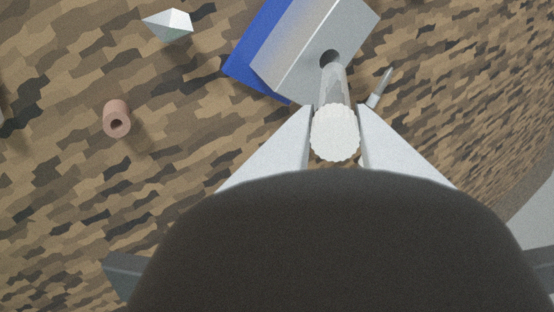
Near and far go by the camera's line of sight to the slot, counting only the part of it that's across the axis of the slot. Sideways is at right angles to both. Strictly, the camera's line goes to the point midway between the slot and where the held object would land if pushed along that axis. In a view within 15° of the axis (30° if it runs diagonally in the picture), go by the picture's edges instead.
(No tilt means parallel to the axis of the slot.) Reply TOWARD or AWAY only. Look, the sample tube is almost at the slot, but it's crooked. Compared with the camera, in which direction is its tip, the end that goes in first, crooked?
AWAY

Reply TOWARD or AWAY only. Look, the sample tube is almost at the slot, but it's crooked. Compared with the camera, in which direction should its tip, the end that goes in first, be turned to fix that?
TOWARD

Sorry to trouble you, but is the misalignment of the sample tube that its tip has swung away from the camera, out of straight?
Yes

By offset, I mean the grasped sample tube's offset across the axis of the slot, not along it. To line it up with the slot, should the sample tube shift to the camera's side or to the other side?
the other side

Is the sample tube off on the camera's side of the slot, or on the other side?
the camera's side

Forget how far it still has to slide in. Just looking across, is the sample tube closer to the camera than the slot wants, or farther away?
closer

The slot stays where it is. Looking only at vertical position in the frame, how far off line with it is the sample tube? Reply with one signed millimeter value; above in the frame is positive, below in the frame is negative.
-5.3 mm

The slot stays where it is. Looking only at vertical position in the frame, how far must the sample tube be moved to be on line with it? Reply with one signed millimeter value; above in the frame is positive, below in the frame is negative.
+5.3 mm
